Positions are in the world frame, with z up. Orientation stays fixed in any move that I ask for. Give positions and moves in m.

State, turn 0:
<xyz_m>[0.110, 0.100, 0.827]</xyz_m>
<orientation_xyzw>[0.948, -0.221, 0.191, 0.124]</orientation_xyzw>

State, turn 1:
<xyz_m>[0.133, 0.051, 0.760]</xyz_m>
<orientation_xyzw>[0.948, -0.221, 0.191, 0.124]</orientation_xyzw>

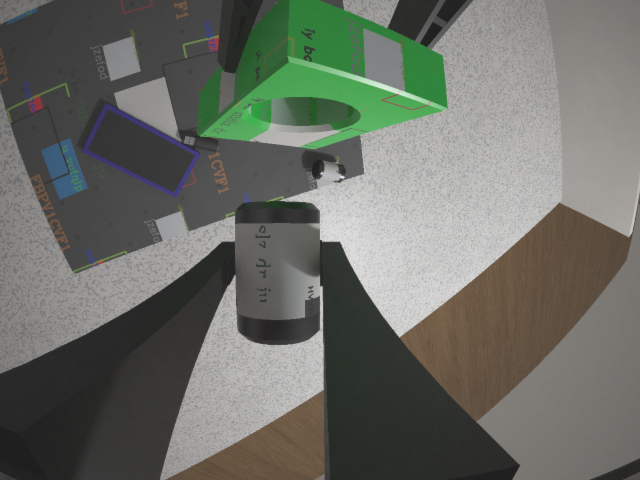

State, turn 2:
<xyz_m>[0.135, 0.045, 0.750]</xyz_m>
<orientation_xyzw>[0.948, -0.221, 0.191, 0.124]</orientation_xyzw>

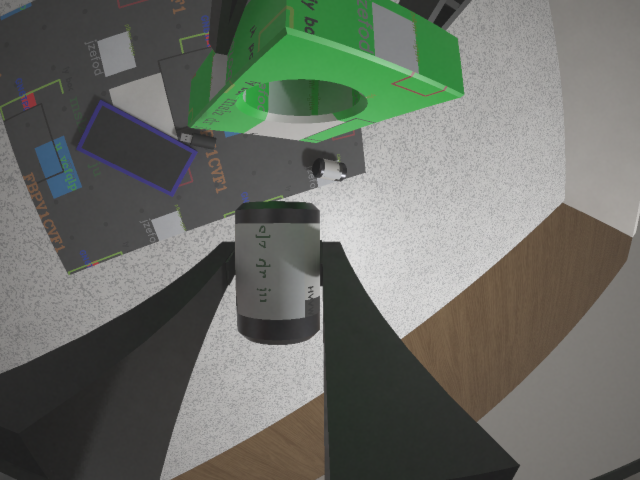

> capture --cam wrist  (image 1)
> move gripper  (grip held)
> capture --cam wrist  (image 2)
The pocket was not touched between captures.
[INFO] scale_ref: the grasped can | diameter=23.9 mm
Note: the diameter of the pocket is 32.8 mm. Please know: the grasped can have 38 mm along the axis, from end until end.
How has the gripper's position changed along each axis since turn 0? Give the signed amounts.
[0.025, -0.055, -0.077]
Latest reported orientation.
[0.948, -0.221, 0.191, 0.124]
